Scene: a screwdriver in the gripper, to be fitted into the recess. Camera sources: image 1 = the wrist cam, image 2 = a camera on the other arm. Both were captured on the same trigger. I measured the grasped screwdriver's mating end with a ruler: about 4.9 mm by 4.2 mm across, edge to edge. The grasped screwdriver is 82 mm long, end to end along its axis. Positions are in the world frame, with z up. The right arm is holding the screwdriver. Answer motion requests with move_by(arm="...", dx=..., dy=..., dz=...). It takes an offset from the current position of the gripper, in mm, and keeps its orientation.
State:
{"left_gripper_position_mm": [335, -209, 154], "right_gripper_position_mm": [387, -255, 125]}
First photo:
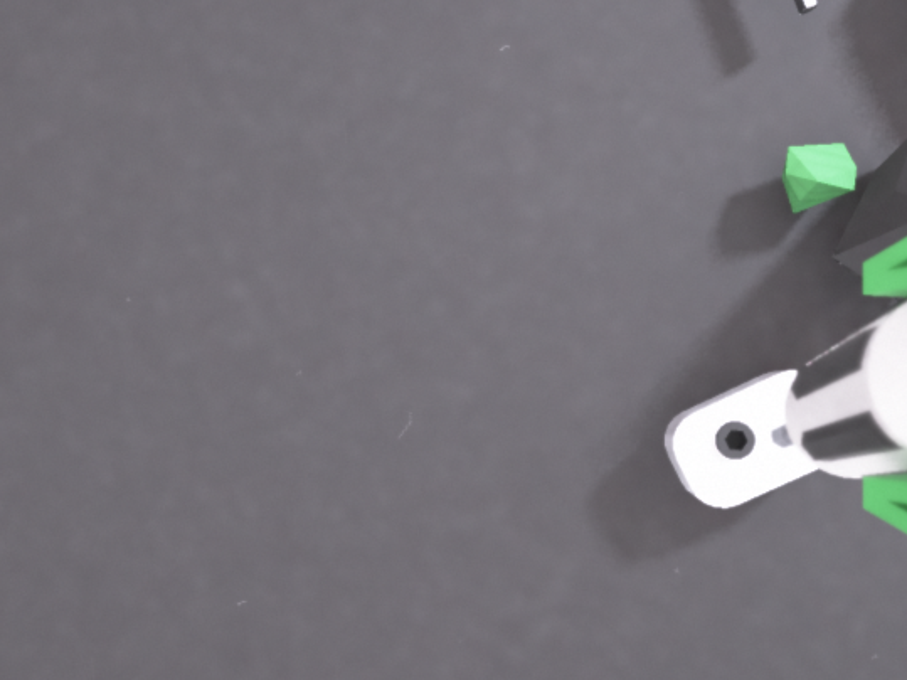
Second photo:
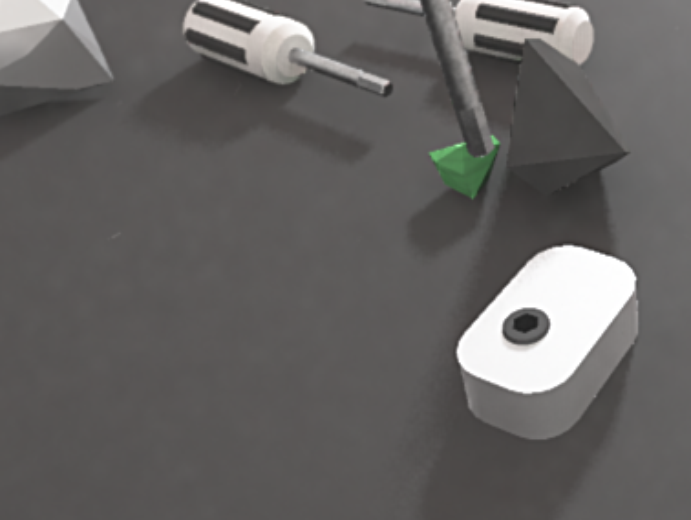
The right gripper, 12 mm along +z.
move_by(arm="right", dx=0, dy=0, dz=12)
